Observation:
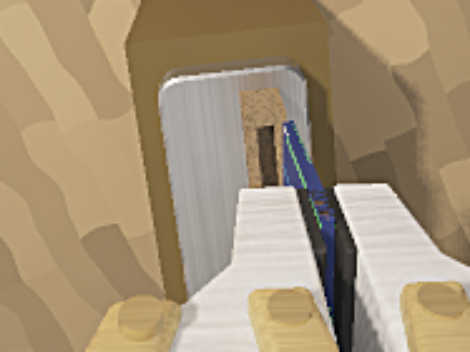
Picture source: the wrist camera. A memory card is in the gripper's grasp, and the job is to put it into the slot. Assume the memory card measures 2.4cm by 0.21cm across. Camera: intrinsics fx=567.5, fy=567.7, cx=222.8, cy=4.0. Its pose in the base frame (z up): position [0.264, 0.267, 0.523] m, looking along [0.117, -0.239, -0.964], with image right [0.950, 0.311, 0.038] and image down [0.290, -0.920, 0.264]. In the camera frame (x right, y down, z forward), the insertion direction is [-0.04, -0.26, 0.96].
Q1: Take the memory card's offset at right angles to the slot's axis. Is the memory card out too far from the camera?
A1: No
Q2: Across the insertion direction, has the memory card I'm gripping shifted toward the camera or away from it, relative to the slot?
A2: It has shifted toward the camera.
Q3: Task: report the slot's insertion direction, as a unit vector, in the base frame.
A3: [0.00, 0.00, -1.00]
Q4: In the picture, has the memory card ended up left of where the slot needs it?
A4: No
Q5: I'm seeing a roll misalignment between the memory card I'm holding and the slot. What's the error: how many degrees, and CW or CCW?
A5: 5° CW
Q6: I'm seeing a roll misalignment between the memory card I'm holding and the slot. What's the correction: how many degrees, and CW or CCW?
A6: 5° CCW
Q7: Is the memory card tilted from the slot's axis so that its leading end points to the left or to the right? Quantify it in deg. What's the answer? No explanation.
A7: 2° left
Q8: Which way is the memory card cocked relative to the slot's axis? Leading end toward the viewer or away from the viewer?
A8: away
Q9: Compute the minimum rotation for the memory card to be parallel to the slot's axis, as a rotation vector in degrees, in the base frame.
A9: [4, 0, 0]
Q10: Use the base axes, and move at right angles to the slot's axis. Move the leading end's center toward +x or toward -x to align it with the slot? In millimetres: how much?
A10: 2 mm +x
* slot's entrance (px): (270, 179)
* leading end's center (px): (287, 179)
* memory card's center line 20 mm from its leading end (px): (308, 243)
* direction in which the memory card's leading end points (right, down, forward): [-0.06, -0.20, 0.98]
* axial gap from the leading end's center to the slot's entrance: 14 mm
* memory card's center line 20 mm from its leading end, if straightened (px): (306, 250)
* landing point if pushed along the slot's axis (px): (277, 142)
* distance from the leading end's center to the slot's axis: 9 mm
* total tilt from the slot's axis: 4°
